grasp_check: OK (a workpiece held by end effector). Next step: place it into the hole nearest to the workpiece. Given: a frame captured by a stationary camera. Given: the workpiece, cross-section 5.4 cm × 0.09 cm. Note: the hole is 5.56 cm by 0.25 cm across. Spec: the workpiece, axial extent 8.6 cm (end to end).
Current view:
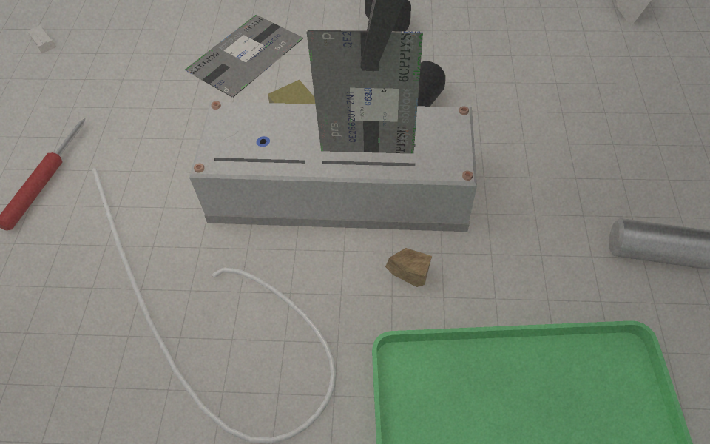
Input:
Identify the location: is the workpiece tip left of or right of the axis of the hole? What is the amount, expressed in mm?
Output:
0.6 mm left

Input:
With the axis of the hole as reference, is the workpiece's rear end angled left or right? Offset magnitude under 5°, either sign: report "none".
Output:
none

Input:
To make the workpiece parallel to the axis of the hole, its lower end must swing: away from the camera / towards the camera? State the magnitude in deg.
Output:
1° towards

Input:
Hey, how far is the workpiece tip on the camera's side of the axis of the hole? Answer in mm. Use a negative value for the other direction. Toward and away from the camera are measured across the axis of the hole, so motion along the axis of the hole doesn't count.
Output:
-0.1
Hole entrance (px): [368, 163]
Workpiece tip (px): [367, 152]
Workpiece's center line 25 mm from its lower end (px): [366, 122]
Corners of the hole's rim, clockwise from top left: [322, 160], [415, 163], [415, 166], [322, 163]
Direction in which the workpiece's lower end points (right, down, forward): [0.03, 0.55, 0.83]
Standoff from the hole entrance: 10.3 mm
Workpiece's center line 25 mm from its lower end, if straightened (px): [366, 122]
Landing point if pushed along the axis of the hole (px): [367, 163]
